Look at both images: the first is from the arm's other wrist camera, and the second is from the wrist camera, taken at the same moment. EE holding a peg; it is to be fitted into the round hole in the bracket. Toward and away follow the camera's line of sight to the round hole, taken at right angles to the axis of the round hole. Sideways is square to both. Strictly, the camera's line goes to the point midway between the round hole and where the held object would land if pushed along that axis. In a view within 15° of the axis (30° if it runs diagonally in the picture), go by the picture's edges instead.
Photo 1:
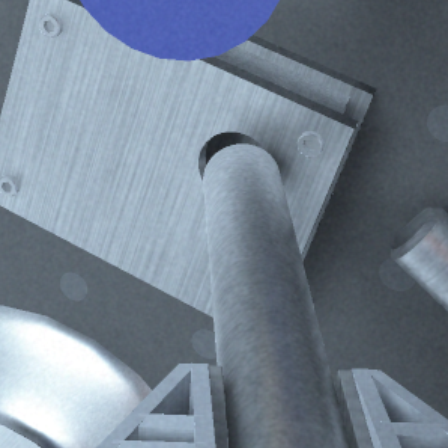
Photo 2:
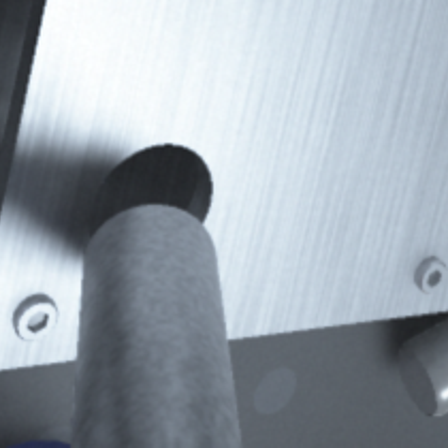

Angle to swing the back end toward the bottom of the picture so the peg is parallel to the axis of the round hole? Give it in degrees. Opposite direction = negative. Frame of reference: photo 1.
-1.0

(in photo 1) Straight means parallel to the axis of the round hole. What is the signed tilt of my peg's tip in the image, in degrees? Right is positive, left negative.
-22.0°

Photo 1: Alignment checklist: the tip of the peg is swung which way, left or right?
left

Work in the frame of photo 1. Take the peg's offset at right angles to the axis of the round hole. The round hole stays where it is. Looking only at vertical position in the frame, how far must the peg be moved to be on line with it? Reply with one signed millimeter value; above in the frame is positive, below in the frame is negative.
-1.4 mm
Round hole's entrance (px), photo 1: (235, 169)
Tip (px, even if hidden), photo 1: (241, 176)
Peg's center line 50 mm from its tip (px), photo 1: (272, 368)
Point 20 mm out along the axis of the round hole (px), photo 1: (194, 219)
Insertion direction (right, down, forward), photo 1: [0.37, -0.26, 0.89]
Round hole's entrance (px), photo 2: (152, 206)
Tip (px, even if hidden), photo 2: (150, 256)
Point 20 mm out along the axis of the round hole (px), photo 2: (246, 325)
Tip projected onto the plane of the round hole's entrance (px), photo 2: (129, 228)
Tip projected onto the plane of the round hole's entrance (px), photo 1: (250, 163)

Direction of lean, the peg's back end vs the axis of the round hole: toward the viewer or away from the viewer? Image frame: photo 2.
Toward

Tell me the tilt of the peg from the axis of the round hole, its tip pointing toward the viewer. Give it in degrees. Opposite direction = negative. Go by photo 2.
-11.2
